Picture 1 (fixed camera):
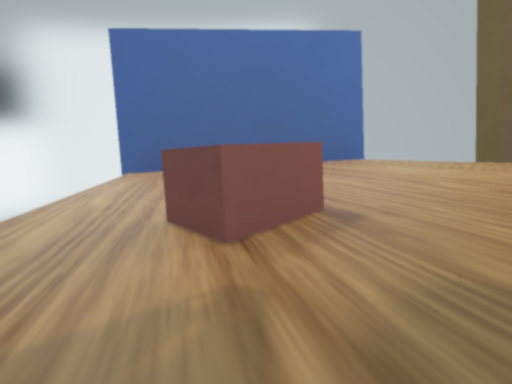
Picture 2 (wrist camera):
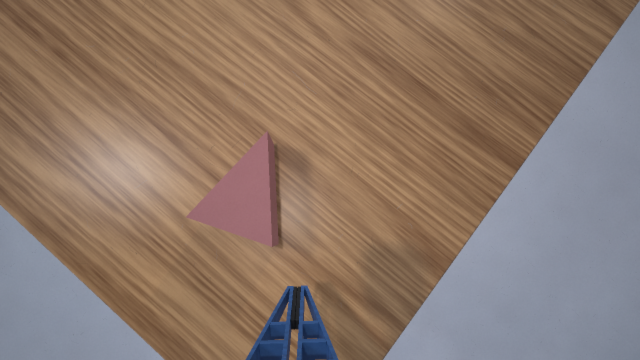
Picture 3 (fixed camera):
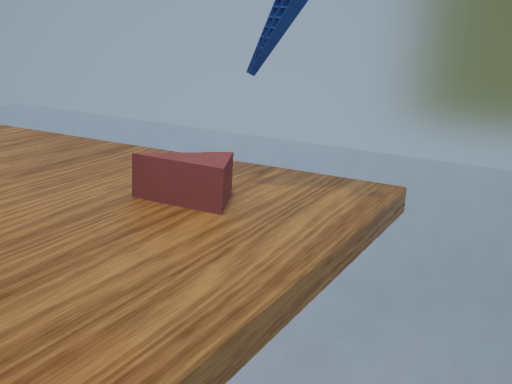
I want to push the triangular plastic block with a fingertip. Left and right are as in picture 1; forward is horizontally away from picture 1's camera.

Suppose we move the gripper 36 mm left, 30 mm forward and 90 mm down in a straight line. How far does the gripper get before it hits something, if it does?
All the way
